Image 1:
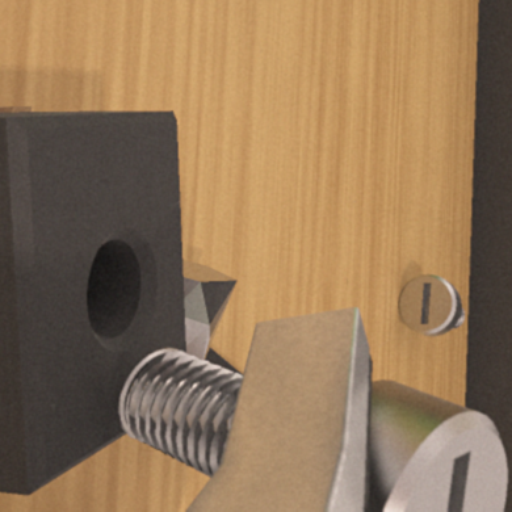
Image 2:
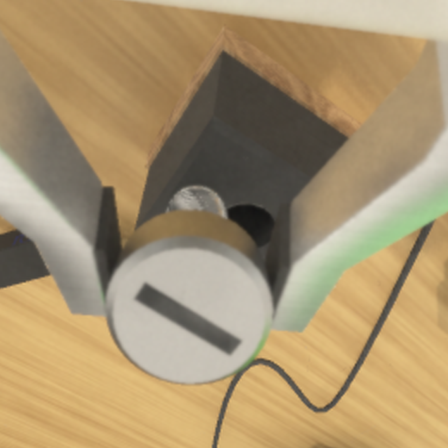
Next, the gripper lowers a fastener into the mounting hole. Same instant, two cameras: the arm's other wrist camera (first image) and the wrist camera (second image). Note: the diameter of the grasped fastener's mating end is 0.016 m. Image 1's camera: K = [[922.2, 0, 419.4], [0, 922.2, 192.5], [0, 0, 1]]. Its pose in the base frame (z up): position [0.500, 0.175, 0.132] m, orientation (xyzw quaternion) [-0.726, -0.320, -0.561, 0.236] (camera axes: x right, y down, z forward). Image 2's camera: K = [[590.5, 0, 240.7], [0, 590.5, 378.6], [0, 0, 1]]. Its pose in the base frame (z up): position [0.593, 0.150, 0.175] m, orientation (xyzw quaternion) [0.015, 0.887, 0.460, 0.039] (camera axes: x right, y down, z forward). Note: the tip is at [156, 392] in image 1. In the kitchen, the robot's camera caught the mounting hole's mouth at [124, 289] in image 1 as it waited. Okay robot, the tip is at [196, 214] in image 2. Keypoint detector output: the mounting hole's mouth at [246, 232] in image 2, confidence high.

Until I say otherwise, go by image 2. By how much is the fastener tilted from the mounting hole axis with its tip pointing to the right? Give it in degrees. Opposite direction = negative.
-3
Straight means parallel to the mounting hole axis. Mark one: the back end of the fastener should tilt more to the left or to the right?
left
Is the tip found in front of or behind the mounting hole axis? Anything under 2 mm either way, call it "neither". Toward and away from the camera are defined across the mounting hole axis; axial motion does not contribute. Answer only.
In front
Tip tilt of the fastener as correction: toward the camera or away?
As correction, the tip should be tilted 22° toward the camera.
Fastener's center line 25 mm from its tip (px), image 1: [263, 442]
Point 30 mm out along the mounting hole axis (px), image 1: [291, 297]
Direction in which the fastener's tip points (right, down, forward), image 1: [-0.80, -0.18, 0.57]
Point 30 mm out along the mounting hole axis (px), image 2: [240, 311]
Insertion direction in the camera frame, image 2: [0.06, -0.82, 0.57]
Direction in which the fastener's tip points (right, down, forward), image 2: [-0.04, -0.55, 0.83]
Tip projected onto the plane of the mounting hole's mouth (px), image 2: [199, 199]
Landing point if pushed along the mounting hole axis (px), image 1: [122, 389]
